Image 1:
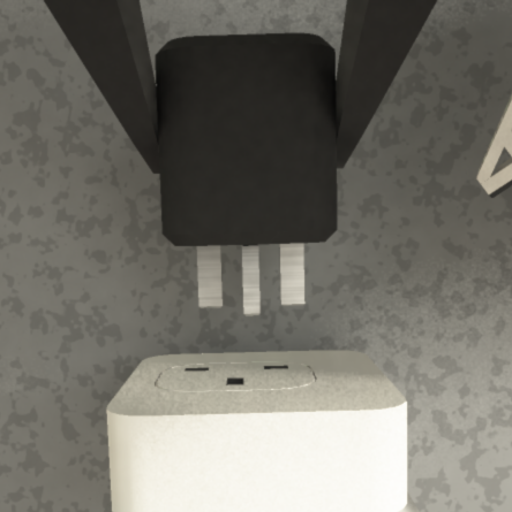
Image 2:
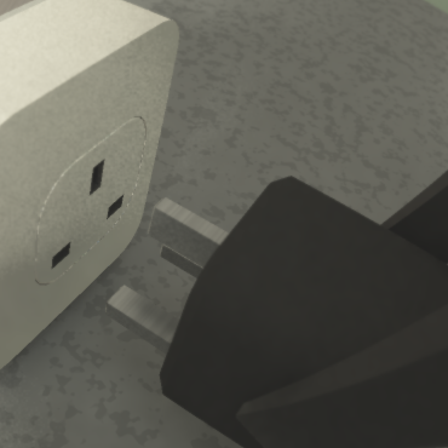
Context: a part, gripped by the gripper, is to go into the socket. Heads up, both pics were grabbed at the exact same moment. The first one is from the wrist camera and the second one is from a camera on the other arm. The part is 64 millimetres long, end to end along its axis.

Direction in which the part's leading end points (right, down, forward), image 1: [0.03, 0.99, 0.12]
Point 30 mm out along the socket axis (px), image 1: (232, 262)
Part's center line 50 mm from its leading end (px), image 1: (246, 111)
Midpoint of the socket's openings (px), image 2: (93, 201)
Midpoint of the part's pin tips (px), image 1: (251, 310)
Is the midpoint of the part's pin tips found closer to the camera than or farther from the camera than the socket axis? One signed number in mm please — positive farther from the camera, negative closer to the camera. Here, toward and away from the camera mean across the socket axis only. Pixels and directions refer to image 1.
-3.6
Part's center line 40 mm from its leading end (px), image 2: (311, 338)
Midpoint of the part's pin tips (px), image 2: (148, 240)
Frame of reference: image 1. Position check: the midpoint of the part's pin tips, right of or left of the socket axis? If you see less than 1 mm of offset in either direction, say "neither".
Right
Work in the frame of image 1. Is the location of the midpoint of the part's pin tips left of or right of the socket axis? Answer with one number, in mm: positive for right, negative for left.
4.7
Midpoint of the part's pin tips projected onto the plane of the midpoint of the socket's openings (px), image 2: (82, 200)
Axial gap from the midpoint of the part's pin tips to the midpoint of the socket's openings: 17.7 mm
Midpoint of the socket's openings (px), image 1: (235, 375)
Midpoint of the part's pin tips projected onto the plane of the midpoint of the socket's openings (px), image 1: (253, 377)
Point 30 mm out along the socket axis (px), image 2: (204, 267)
